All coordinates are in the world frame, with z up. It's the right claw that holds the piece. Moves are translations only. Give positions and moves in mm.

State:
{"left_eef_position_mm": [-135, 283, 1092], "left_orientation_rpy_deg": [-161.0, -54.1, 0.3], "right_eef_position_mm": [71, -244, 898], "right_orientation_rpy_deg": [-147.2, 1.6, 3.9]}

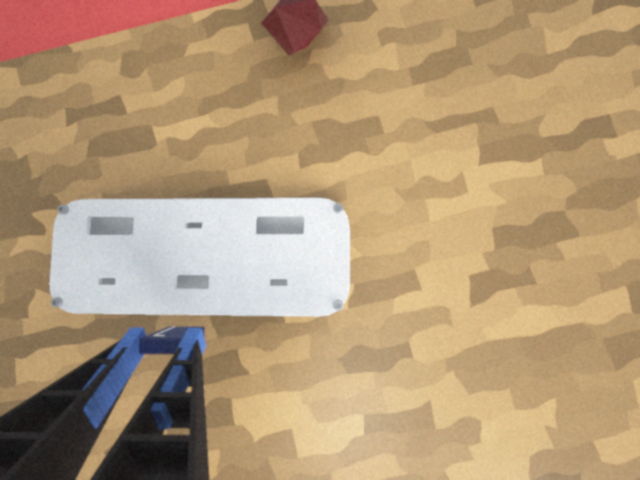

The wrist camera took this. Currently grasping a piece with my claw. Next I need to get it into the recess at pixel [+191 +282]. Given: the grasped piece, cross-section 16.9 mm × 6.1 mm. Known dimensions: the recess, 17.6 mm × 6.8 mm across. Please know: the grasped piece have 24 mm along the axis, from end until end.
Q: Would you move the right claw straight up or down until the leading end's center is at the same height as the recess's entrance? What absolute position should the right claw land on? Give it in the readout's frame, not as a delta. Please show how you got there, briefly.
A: Now at [71, -244, 898]
Move by [0, 0, -11]
x: 71 + 0 = 71
y: -244 + 0 = -244
z: 898 - 11 = 887
Final answer: [71, -244, 887]

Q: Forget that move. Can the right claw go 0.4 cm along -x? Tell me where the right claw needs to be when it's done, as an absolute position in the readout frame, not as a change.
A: [67, -244, 898]
